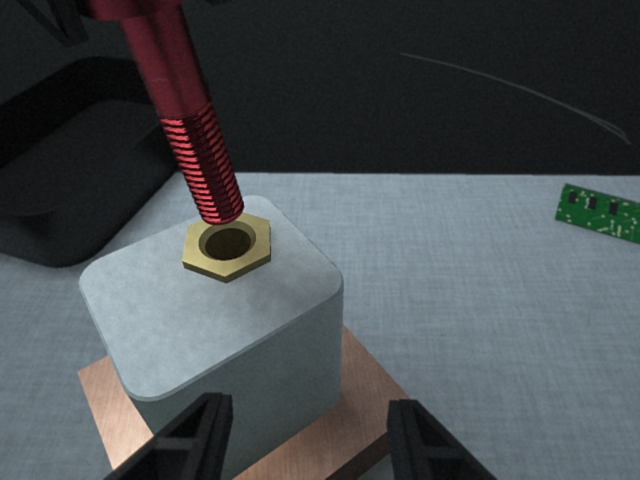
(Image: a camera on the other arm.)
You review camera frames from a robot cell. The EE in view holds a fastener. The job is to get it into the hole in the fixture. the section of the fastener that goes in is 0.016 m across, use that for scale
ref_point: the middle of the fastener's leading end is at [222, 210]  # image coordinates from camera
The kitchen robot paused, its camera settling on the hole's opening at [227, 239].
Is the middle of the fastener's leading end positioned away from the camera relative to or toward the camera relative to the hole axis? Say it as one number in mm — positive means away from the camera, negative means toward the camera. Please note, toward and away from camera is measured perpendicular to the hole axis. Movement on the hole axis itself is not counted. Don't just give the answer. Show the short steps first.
Lower end at [222, 210], hole at [227, 239]
Gap along the axis ≈ 10.4 mm
Pushed straight in, it lands at [227, 231]
Its miss has a component of 7.8 px away from the camera
Scale that way ≈ 1.9 px/mm
Offset = 7.8 / 1.9 = 4.1 mm
So: 4.1

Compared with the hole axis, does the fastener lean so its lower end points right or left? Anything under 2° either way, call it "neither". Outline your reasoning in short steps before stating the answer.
Lower end at [222, 210]
50 mm back along its center line: [173, 78]
If it were straight, that would be at [192, 71]
The difference has a component of 19.6 px left
At about 3.81 px/mm, that's 19.6 / 3.81 = 5.1 mm
Its upper end leans asin(5.1 / 50) = 6° that way, so its lower end points right
So: Right

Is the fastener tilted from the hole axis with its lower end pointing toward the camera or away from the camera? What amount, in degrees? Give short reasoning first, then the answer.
Lower end at [222, 210]
50 mm back along its center line: [173, 78]
If it were straight, that would be at [192, 71]
The difference has a component of 3.1 px toward the camera
At about 1.62 px/mm, that's 3.1 / 1.62 = 1.9 mm
Its upper end leans asin(1.9 / 50) = 2° that way, so its lower end points away from the camera
So: Away, 2°
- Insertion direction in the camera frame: [0.02, 0.71, 0.70]
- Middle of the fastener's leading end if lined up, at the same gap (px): [222, 218]
